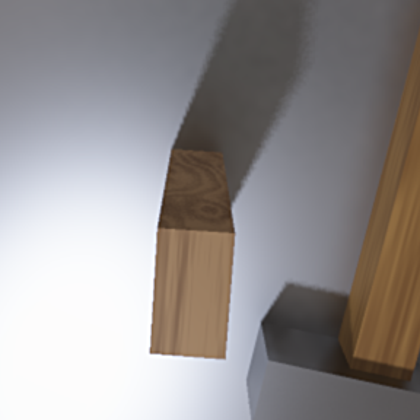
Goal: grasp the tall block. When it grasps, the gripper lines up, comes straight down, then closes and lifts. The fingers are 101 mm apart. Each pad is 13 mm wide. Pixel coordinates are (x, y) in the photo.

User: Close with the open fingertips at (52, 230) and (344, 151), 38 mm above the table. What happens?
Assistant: It's held firmly, and lifts cleanly.
